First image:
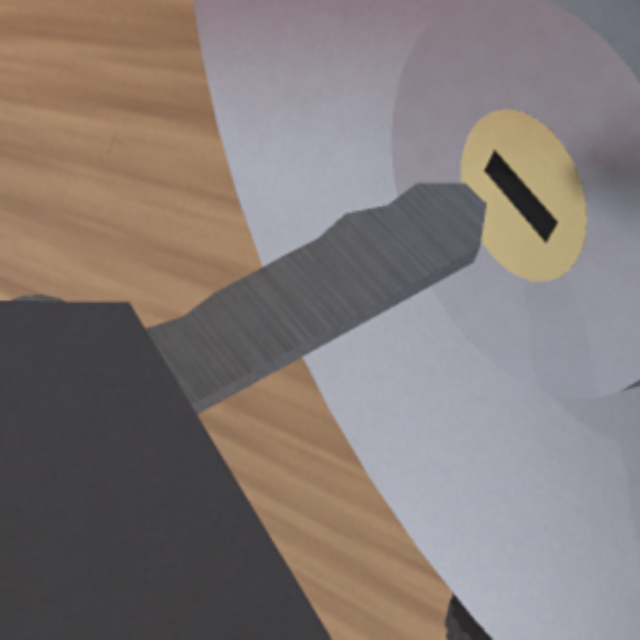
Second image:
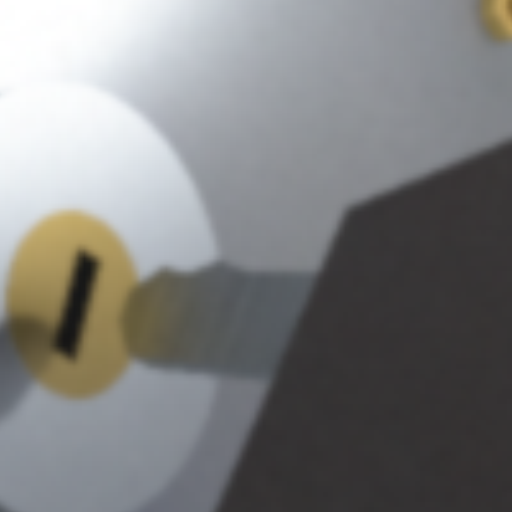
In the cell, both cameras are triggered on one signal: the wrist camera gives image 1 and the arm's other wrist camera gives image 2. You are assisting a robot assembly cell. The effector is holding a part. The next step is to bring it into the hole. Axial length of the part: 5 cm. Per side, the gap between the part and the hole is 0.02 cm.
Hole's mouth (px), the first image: [520, 195]
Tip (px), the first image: [472, 201]
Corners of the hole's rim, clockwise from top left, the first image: [495, 148], [559, 222], [546, 243], [484, 170]
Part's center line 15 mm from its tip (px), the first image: [310, 289]
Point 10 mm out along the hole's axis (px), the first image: [408, 222]
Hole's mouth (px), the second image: [76, 304]
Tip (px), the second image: [135, 310]
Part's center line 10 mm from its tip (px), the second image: [219, 315]
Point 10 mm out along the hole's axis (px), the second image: [179, 297]
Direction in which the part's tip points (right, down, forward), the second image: [-0.62, 0.12, 0.77]
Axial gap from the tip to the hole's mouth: 5 mm
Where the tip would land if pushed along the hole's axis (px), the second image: [85, 313]
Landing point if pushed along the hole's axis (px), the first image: [527, 188]
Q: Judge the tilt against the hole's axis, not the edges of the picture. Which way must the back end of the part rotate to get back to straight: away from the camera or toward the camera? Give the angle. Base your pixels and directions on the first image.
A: Toward the camera, 3°
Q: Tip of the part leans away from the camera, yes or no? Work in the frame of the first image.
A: No
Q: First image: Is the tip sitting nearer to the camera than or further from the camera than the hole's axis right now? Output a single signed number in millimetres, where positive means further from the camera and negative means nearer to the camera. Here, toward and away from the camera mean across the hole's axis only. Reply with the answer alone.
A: -1
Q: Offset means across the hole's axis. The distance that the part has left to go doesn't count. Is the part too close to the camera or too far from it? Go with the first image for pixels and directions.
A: Too close
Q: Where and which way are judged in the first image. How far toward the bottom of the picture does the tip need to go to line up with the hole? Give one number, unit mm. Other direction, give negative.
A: 0
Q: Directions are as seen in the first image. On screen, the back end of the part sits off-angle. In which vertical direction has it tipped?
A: Down
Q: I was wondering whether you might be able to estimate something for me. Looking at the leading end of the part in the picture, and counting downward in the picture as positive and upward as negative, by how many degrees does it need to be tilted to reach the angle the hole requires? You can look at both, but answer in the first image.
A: +13°
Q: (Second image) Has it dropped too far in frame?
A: Yes
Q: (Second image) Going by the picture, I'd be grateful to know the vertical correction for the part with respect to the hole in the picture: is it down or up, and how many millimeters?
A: Up, 1 mm
